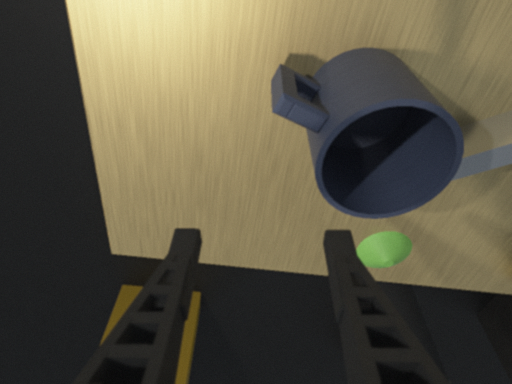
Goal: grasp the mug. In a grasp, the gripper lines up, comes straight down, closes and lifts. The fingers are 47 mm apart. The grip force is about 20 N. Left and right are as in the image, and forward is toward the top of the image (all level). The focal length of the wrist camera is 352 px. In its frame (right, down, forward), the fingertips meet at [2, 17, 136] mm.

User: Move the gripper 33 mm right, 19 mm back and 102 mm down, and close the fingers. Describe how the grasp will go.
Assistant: It's held firmly, and lifts cleanly.
